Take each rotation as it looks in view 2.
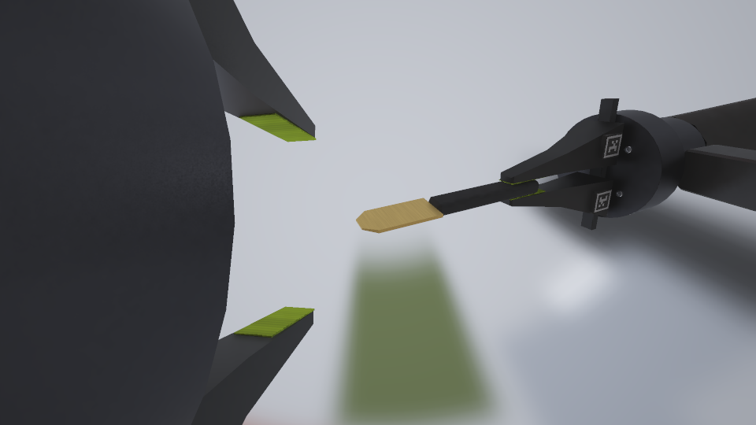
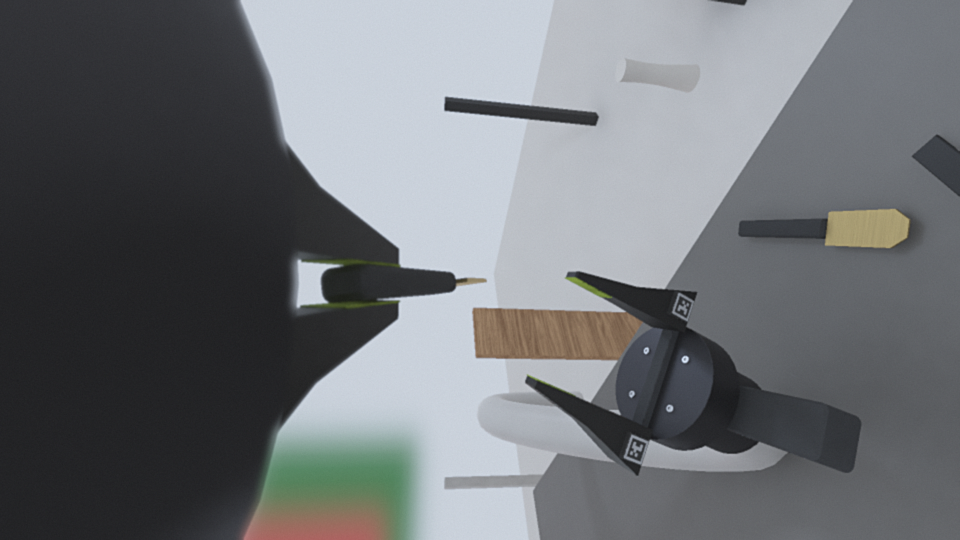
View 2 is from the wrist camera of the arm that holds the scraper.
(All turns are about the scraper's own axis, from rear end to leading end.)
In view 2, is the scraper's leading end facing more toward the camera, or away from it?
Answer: Away

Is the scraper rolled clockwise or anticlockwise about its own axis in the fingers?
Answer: Anticlockwise
